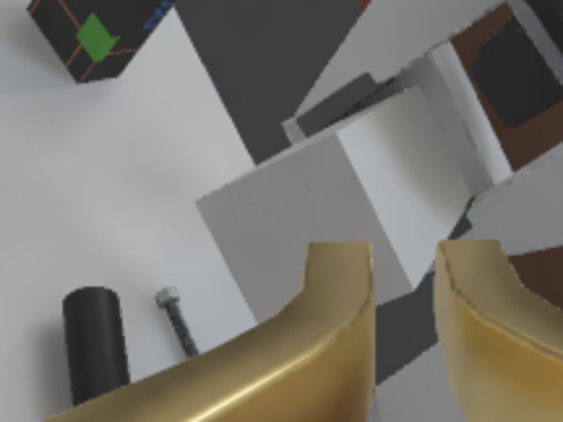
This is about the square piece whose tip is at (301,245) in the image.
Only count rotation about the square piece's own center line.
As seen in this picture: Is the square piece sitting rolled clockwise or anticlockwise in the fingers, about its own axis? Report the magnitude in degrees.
Clockwise, 9°

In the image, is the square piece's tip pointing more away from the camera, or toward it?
Toward

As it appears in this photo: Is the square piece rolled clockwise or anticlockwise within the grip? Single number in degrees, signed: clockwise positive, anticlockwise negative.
9
